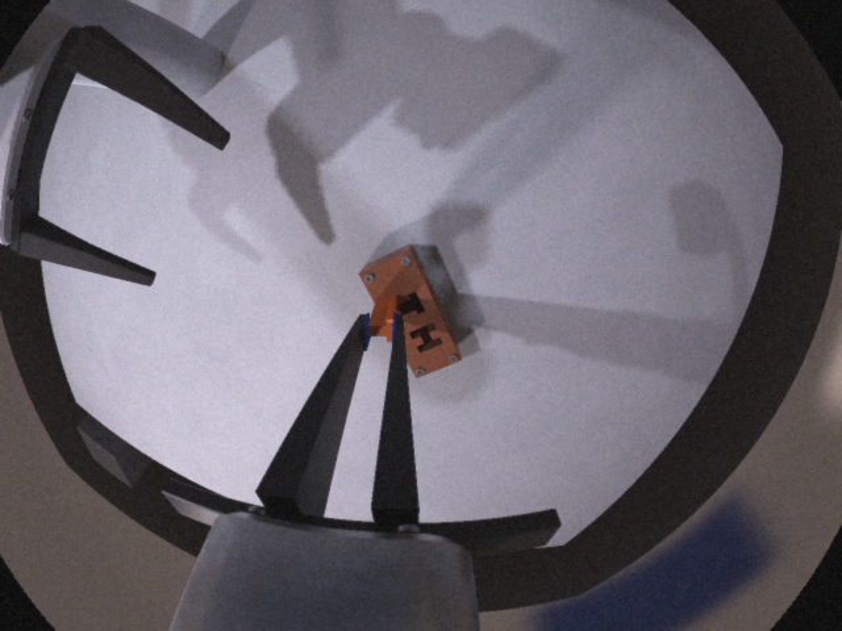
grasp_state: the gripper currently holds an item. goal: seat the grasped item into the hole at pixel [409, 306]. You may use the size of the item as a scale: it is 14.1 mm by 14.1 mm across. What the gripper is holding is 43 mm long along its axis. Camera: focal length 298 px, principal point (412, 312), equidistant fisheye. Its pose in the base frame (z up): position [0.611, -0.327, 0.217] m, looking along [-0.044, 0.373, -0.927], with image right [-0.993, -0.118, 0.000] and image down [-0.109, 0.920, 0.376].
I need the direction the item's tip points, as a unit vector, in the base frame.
[0.00, 0.00, -1.00]
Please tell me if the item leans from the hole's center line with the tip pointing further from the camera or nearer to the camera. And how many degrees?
0°
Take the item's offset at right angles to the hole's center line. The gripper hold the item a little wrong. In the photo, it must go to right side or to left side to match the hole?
Right side
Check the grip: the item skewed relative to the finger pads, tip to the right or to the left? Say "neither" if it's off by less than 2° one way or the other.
neither
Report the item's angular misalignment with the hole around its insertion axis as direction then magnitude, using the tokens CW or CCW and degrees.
CW 25
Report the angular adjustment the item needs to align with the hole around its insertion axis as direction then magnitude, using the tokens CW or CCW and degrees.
CCW 25
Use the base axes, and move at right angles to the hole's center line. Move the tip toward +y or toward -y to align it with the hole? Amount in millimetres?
-y, 0.4 mm
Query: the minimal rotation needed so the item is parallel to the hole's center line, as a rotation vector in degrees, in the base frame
[0, 0, 0]
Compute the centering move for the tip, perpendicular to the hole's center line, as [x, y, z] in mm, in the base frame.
[-16.1, -0.4, 0.0]
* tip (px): (386, 304)
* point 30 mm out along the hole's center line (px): (409, 324)
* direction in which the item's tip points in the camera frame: [0.00, -0.38, 0.93]
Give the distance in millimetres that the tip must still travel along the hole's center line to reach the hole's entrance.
Unclear from this far: about 0 to 4 mm. A closer look would help.
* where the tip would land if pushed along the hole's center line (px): (386, 304)
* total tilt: 0°
